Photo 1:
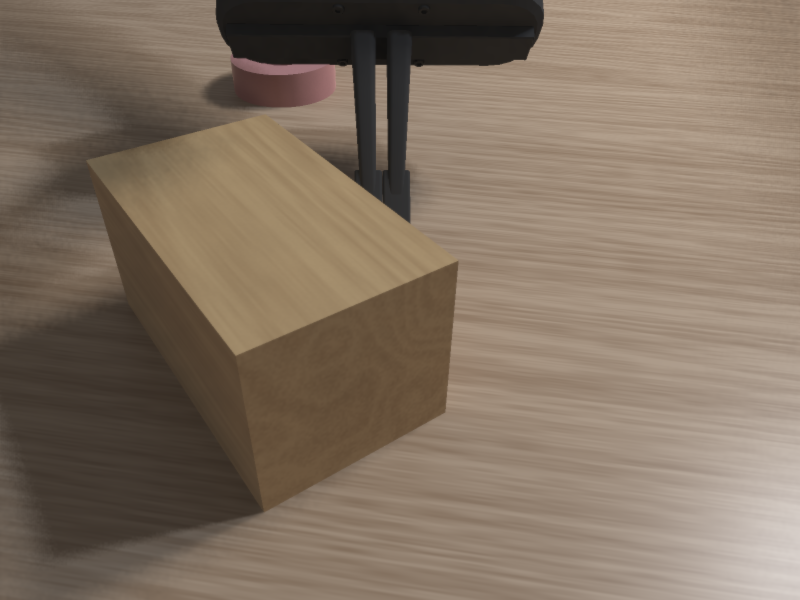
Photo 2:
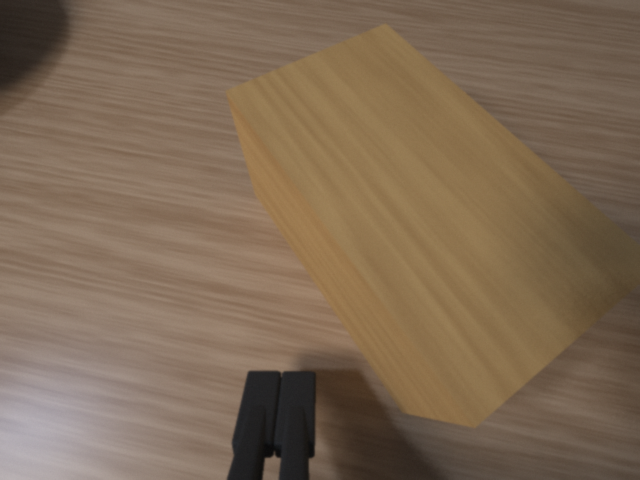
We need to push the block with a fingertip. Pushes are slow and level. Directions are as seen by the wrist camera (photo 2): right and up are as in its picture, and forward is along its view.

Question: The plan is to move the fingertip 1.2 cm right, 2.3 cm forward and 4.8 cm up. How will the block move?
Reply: It slides, and turns clockwise by about 15° (seen from above).

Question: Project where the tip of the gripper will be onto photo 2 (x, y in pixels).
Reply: (320, 230)

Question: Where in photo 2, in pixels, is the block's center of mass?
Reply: (394, 218)

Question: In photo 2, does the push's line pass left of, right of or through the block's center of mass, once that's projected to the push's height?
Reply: Left of it

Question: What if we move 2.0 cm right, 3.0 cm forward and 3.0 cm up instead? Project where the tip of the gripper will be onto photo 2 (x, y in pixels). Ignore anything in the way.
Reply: (338, 274)
